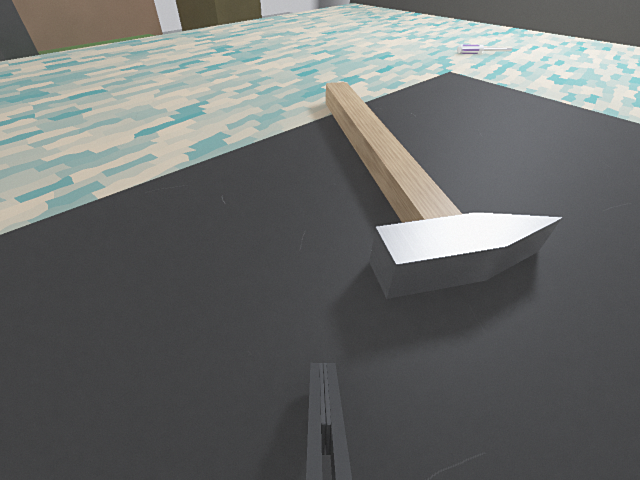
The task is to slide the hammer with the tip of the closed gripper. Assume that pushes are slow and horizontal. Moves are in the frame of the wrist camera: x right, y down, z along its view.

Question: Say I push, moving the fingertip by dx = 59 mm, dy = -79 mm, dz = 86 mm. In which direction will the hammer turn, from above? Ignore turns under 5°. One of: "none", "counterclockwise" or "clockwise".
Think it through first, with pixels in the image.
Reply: The push goes from [322, 373] to [406, 208].
In the image, it goes mostly up.
The center of mass is at [437, 230]. Projected to the push's height, it's at [434, 239].
The push's line passes left of the center of mass.
Pushing up, left of the center of mass, turns it clockwise.
Answer: clockwise

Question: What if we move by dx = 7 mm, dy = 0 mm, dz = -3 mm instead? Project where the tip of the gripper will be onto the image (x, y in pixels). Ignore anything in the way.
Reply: [340, 377]
